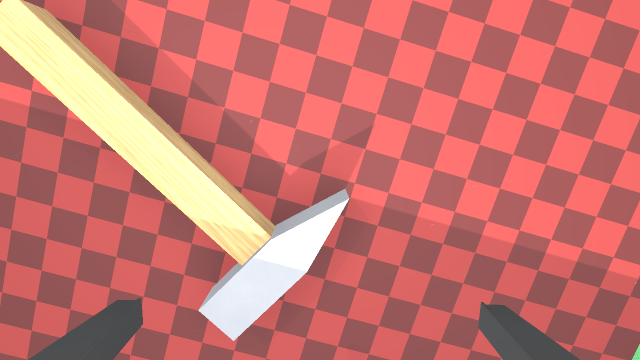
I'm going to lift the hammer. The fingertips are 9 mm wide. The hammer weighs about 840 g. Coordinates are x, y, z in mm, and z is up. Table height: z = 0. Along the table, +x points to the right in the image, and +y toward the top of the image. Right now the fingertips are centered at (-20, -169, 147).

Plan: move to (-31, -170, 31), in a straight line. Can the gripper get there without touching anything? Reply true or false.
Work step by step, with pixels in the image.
Path of the gripper's tip: (312, 312) to (297, 214)
Height above the table: 147 mm to 31 mm
Nothing is in the way.
Answer: true

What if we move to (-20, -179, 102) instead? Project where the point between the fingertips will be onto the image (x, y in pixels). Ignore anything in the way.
(313, 279)

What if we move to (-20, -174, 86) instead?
(313, 253)

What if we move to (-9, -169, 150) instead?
(350, 320)

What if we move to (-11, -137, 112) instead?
(336, 188)
